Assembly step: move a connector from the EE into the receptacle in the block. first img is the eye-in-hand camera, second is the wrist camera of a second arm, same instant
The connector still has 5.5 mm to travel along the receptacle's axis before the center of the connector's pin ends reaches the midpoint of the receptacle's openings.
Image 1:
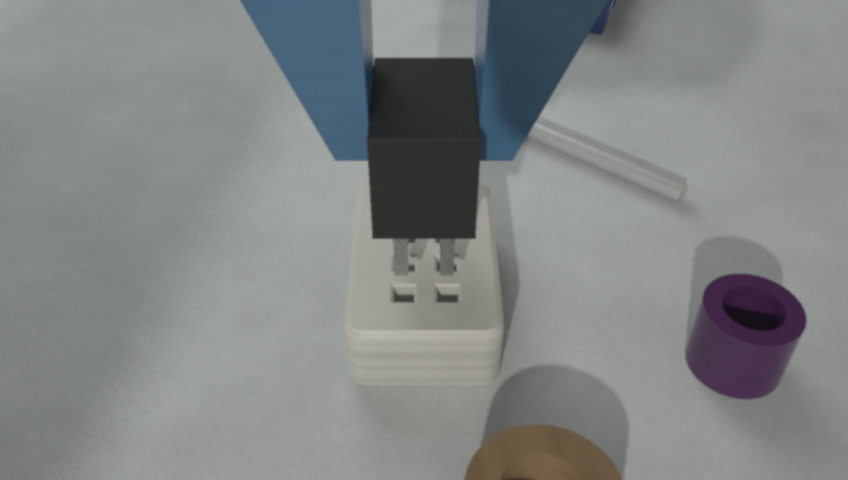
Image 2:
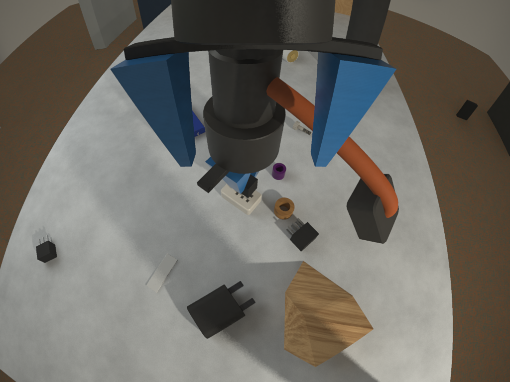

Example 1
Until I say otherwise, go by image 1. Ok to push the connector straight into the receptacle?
Yes. It's lined up and straight, so slide it straight in.
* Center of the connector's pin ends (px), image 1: (424, 241)
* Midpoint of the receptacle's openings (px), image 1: (425, 262)
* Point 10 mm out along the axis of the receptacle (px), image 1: (425, 222)
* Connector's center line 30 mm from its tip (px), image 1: (423, 101)
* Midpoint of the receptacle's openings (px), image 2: (244, 194)
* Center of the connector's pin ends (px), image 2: (244, 192)
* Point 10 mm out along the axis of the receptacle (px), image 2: (244, 190)
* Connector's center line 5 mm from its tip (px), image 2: (244, 190)
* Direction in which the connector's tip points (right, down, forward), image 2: [-0.03, 0.50, 0.87]
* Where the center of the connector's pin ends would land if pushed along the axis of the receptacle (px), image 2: (243, 194)
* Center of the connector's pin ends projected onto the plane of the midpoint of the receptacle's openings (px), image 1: (424, 262)
